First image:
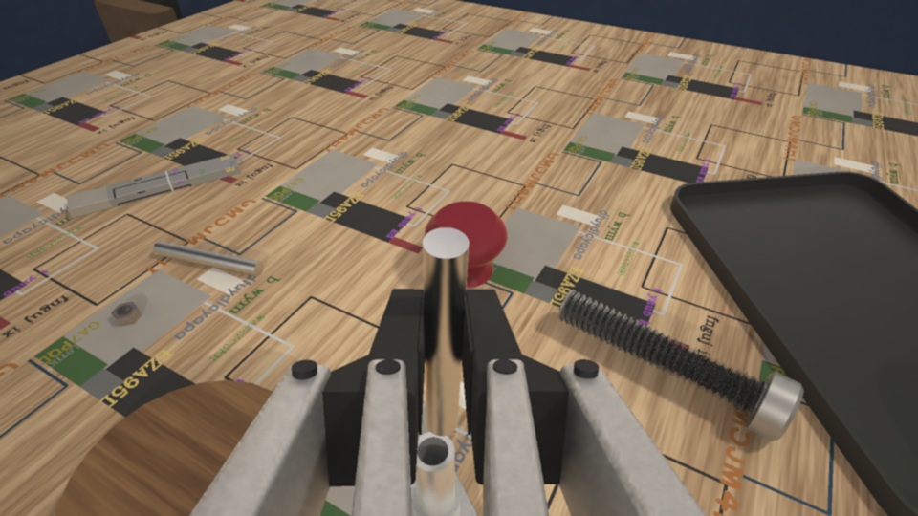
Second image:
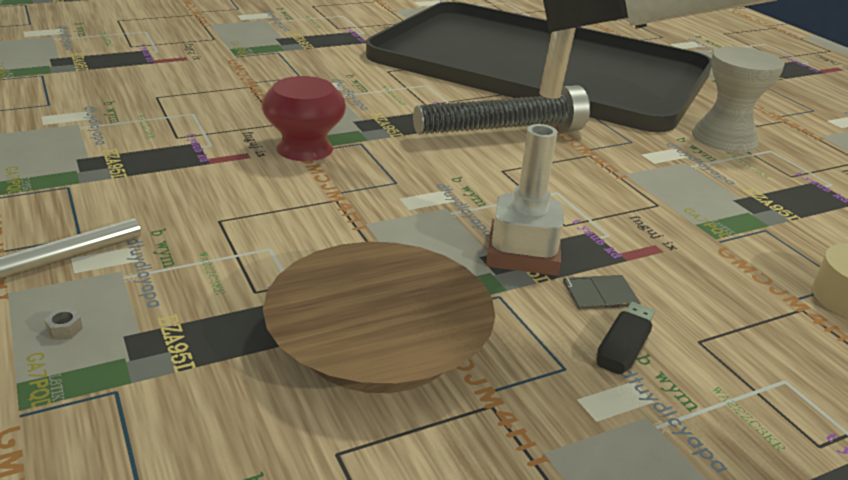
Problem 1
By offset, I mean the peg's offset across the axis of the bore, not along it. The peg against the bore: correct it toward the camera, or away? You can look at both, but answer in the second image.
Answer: toward the camera
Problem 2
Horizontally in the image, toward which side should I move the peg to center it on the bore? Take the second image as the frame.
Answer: The left.
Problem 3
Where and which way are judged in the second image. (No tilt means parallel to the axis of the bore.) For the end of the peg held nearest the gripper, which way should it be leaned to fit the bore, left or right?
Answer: left
